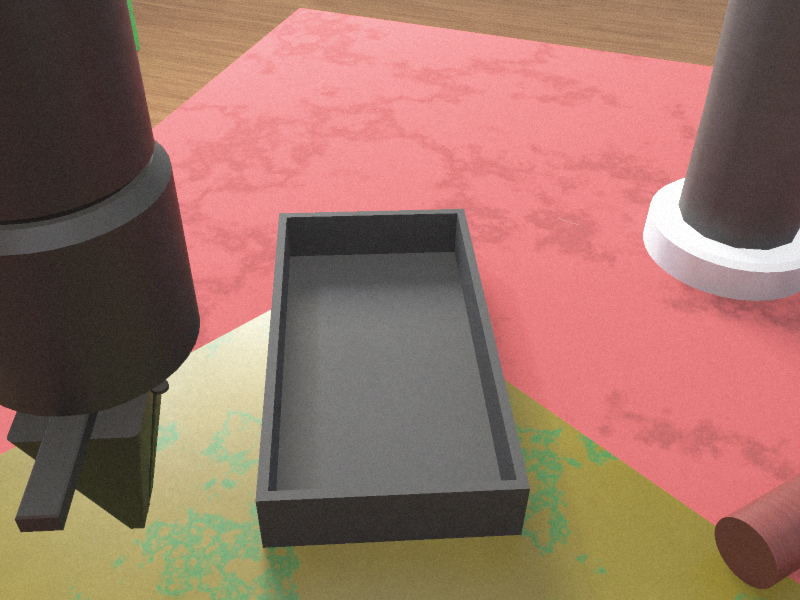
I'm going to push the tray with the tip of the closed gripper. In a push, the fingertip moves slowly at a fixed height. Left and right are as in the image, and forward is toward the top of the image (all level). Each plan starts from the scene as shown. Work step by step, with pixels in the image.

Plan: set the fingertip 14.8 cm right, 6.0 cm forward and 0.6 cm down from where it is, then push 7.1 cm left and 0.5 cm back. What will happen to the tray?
Center of mass: [381, 357]
Path: [542, 398] to [367, 405]
Looking along the push, its line passes 3.4 cm left of the center of mass.
Pushing on the left turns it clockwise.
Answer: It slides, and turns clockwise by about 25° (seen from above).

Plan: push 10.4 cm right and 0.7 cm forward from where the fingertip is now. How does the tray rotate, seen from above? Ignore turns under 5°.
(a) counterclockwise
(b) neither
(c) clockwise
Center of mass: [381, 357]
Path: [142, 509] to [440, 495]
Looking along the push, its line passes 8.3 cm right of the center of mass.
Pushing on the right turns it counterclockwise.
Answer: a

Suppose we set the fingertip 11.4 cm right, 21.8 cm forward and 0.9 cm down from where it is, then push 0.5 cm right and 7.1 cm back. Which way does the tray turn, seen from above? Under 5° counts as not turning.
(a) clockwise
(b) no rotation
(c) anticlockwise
Center of mass: [381, 357]
Path: [443, 195] to [459, 273]
Looking along the push, its line passes 4.2 cm left of the center of mass.
Pushing on the left turns it clockwise.
Answer: a

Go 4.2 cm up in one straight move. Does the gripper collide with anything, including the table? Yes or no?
Path of the gripper's tip: [142, 509] to [117, 428]
Height above the table: 2.0 cm to 6.2 cm
Nothing is in the way.
Answer: No

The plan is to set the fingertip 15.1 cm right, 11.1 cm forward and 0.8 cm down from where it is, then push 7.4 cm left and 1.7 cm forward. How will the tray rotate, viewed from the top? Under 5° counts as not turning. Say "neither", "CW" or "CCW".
Center of mass: [381, 357]
Path: [534, 321] to [374, 296]
Looking along the push, its line passes 3.7 cm right of the center of mass.
Pushing on the right turns it counterclockwise.
Answer: CCW

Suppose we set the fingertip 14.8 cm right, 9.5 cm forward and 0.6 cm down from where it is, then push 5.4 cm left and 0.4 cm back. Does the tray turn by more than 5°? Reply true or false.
Center of mass: [381, 357]
Path: [533, 342] to [412, 346]
Looking along the push, its line passes 0.1 cm right of the center of mass.
That leaves almost no lever to turn it.
Answer: false

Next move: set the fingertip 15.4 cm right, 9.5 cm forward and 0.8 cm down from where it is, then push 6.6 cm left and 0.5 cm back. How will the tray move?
Center of mass: [381, 357]
Path: [544, 345] to [397, 350]
Looking along the push, its line passes 0.1 cm right of the center of mass.
That leaves almost no lever to turn it.
Answer: It slides along with almost no turn.

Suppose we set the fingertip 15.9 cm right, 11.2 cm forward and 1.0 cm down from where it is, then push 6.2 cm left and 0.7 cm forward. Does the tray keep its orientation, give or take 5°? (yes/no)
Center of mass: [381, 357]
Path: [550, 323] to [416, 311]
Looking along the push, its line passes 3.2 cm right of the center of mass.
Pushing on the right turns it counterclockwise.
Answer: no
